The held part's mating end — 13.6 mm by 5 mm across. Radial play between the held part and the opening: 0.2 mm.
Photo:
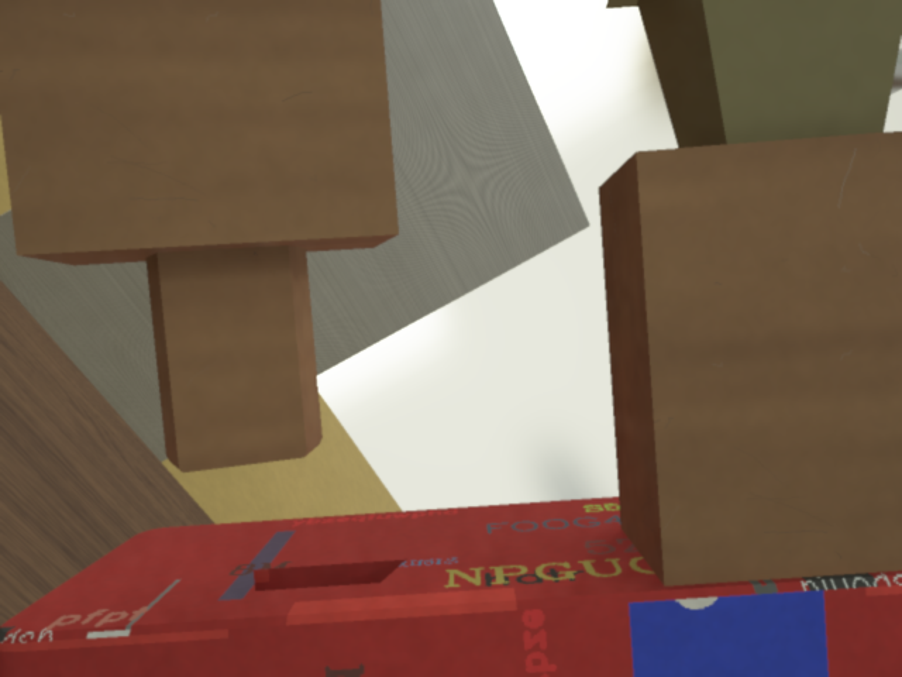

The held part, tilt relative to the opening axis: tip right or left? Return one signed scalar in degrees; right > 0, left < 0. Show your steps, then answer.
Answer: Tip at [245, 459]
30 mm back along its center line: [212, 106]
If it were straight, that would be at [217, 110]
The difference has a component of 4.0 px left
At about 12.39 px/mm, that's 4.0 / 12.39 = 0.3 mm
Its rear end leans asin(0.3 / 30) = 1° that way, so its tip points right
So: 1

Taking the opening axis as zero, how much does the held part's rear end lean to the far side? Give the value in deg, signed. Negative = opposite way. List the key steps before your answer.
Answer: If it were straight, the held part would be seen about 80° from end-on
It's seen about 78° from end-on
Its rear end leans 80 - 78 = 2° to the near side, so its tip points to the far side
So: -2

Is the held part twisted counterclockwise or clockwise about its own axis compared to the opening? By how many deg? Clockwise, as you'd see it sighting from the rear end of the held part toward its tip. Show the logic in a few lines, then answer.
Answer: Across its tip, its midline runs from [168, 468] to [319, 449]
Matched to the opening, that would run from [173, 464] to [318, 453]
So it's rolled about 15° counterclockwise
So: 15 degrees counterclockwise

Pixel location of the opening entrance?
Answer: [324, 575]

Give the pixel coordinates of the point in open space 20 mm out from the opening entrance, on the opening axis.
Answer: [305, 346]

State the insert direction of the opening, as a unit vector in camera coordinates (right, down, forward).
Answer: [0.07, 1.00, 0.03]

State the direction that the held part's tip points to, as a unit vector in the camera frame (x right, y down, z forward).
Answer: [0.07, 0.99, 0.07]

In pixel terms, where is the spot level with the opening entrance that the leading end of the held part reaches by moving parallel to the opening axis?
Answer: [255, 580]

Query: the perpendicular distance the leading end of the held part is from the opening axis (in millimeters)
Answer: 5.9
